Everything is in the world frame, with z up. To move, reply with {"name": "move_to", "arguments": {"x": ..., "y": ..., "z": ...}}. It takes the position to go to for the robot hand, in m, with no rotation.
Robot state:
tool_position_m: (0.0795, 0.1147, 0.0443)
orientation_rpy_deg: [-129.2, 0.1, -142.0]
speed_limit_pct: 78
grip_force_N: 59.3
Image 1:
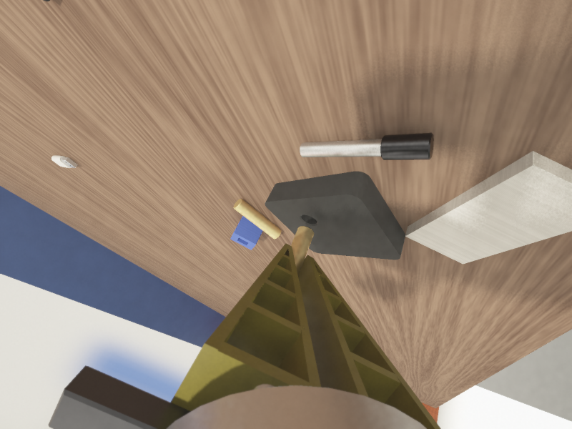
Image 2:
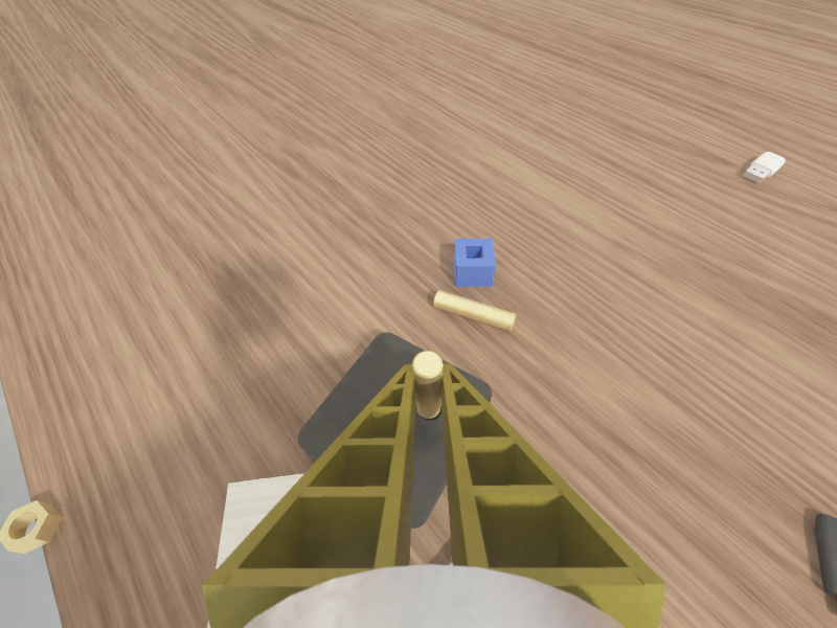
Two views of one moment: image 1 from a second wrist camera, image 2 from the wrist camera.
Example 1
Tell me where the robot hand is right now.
(0.0795, 0.1147, 0.0443)

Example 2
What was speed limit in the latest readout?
78%
